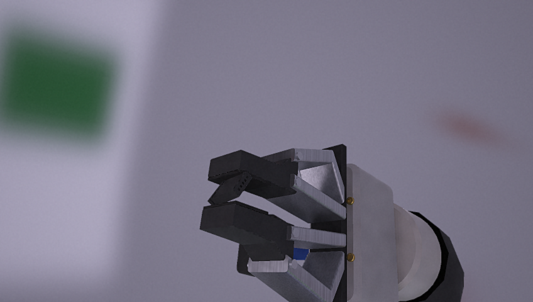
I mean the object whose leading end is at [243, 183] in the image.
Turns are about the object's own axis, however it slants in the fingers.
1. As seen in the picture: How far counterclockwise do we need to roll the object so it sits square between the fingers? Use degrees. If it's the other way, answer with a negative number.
31

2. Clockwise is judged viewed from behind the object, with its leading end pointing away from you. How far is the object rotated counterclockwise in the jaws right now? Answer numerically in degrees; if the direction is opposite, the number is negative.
31
